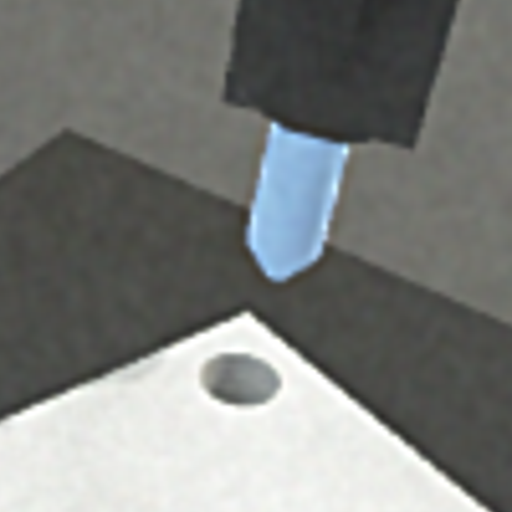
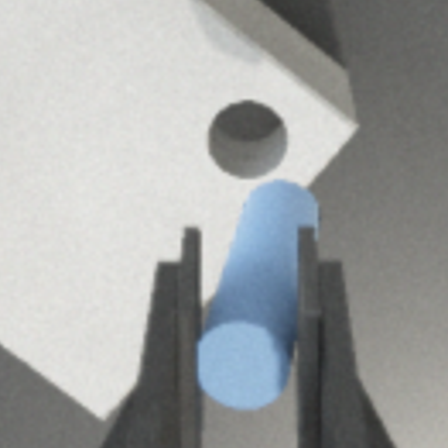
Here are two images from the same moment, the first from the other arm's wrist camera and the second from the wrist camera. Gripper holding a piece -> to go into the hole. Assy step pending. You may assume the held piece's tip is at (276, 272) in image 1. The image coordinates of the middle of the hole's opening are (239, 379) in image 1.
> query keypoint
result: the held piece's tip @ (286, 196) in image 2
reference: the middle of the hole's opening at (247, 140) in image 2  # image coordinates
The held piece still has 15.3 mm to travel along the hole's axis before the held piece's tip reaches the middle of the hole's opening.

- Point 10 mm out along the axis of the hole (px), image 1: (247, 322)
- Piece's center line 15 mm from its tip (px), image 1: (296, 190)
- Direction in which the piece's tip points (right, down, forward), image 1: [-0.10, 0.72, 0.69]
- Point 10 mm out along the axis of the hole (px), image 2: (247, 164)
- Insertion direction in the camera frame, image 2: [0.00, -0.22, 0.98]
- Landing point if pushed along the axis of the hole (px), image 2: (284, 157)
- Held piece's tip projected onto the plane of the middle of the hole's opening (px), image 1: (264, 360)
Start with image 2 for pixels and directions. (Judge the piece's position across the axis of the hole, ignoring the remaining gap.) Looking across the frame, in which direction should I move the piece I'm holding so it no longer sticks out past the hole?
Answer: To the left.
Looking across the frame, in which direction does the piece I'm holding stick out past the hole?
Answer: To the right.
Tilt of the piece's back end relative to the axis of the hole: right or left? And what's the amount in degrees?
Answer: 8° left
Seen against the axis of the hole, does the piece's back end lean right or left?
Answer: Left
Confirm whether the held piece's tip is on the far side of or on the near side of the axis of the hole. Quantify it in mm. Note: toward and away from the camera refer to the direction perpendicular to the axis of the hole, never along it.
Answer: 2.6 mm to the far side
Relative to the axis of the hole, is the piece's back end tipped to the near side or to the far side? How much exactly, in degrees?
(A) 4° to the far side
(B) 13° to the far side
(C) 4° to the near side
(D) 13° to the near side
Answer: A
